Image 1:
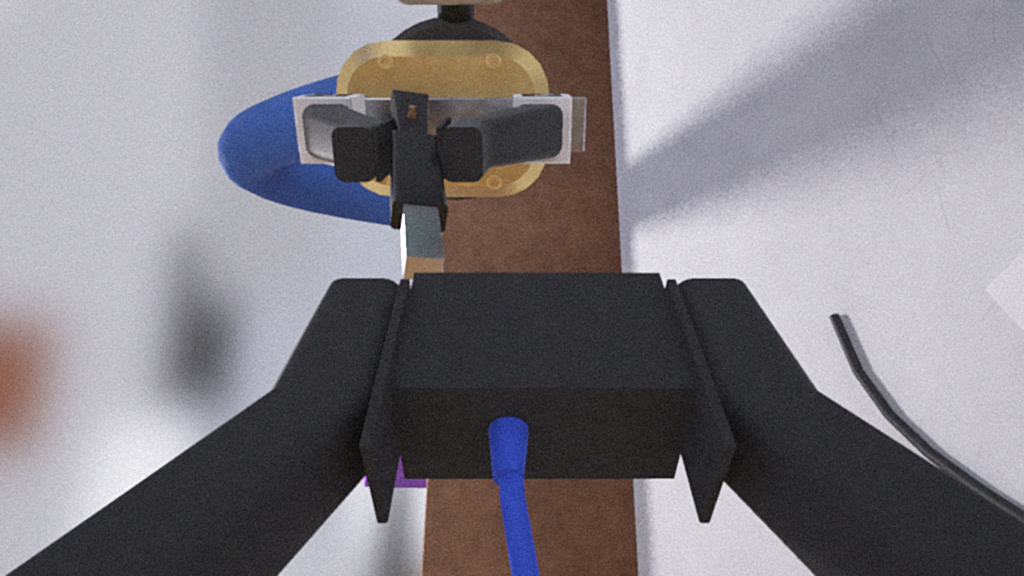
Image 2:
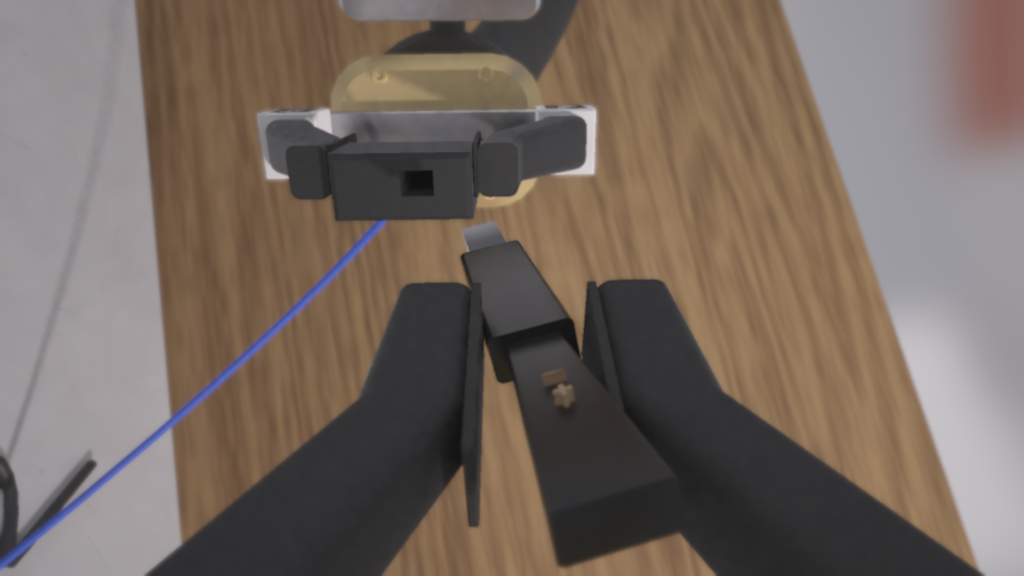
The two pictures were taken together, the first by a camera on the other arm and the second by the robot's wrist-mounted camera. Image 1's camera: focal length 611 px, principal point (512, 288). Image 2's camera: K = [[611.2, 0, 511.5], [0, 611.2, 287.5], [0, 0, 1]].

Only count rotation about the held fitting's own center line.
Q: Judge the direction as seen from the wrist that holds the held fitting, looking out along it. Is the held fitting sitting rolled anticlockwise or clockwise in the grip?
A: anticlockwise
